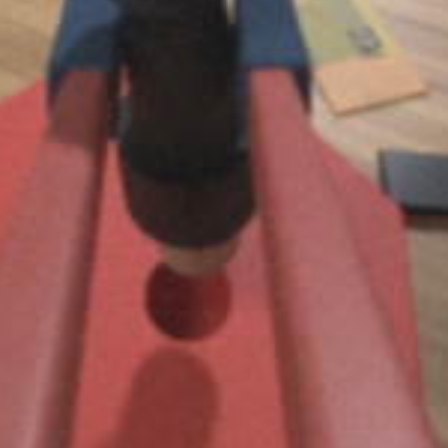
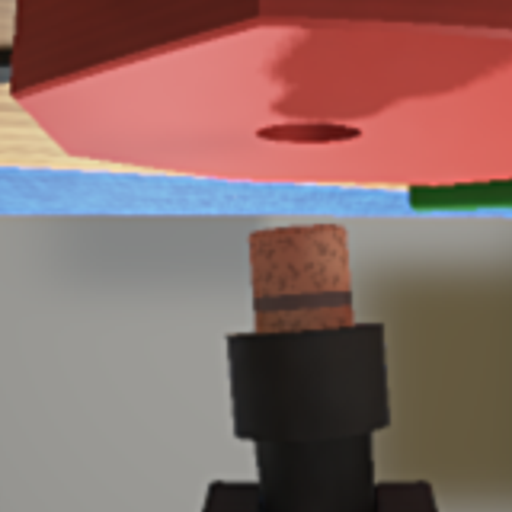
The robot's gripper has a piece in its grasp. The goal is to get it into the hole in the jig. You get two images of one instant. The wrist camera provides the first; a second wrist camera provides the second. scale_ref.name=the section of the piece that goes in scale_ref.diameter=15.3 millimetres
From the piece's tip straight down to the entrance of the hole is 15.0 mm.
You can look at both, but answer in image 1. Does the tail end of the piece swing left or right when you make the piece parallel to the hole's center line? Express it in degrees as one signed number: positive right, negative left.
4
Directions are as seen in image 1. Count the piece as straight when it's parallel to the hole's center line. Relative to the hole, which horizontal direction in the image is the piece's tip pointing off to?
Right
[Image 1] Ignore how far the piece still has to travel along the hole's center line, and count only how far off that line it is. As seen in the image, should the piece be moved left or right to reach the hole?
Left
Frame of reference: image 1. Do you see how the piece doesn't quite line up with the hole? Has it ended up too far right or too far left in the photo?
It's ended up too far right.
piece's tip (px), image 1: (198, 237)
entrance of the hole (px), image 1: (188, 295)
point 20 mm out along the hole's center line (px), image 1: (188, 227)
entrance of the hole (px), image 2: (309, 133)
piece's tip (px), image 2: (297, 230)
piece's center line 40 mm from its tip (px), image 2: (316, 484)
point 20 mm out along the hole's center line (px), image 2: (309, 262)
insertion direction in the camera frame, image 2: [0.00, -1.00, 0.06]
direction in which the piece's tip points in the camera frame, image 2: [-0.08, -1.00, 0.06]
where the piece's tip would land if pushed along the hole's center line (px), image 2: (297, 135)
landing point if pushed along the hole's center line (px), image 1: (198, 287)
